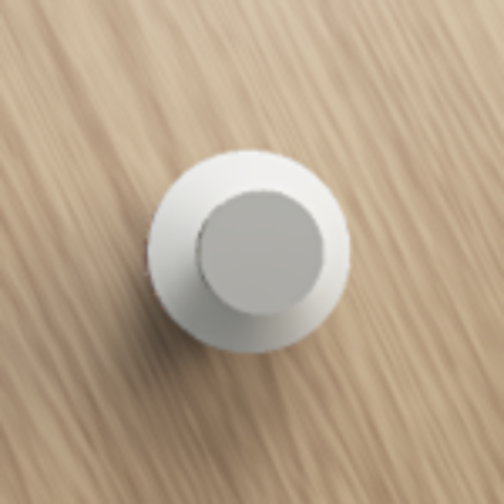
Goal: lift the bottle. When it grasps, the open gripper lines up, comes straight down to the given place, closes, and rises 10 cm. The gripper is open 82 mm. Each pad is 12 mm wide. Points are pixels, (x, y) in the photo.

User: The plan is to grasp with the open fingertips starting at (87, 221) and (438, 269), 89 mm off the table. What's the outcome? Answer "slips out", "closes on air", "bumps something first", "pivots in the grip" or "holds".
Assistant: holds
